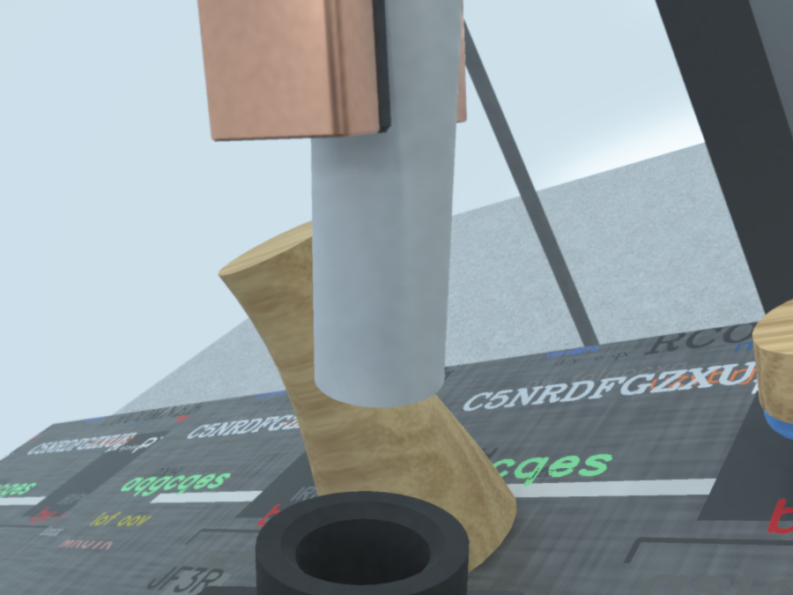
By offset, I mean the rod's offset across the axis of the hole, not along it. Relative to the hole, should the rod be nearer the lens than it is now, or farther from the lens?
Nearer
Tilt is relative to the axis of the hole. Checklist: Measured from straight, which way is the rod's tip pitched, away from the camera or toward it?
The tip is pitched 7.4° away from the camera.
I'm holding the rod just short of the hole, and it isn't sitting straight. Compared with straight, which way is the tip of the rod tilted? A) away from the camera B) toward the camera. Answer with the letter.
A
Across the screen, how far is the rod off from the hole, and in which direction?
1.3 mm to the right
